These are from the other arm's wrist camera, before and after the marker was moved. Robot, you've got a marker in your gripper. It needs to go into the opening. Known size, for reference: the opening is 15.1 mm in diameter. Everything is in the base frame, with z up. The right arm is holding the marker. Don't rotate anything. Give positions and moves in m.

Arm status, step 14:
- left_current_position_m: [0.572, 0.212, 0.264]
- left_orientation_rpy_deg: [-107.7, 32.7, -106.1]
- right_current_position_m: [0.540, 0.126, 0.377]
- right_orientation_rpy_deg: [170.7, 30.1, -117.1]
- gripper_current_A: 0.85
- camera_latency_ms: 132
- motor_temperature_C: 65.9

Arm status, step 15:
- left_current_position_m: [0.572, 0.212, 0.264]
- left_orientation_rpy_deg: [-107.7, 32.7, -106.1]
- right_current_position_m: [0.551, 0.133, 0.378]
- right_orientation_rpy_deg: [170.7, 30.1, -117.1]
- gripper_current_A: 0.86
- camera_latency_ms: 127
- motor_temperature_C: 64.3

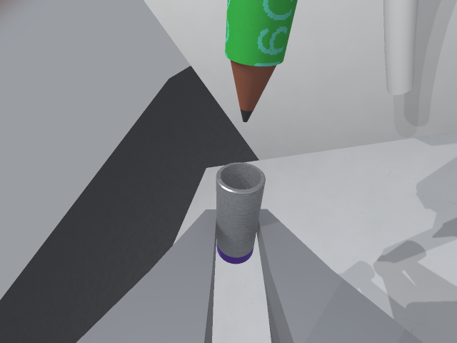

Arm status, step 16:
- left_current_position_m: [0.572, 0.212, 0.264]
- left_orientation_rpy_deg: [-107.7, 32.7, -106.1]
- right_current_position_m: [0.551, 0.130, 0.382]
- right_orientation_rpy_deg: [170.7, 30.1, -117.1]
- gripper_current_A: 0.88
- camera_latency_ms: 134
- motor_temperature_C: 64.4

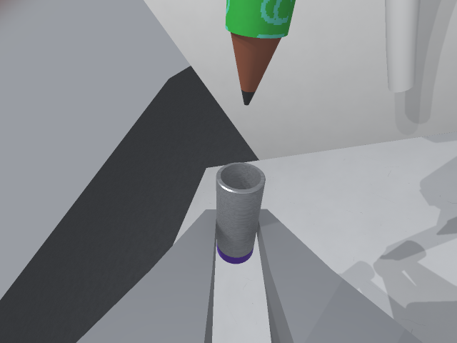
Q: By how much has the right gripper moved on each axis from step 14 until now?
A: [0.011, 0.004, 0.005]

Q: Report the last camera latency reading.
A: 134 ms

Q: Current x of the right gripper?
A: 0.551
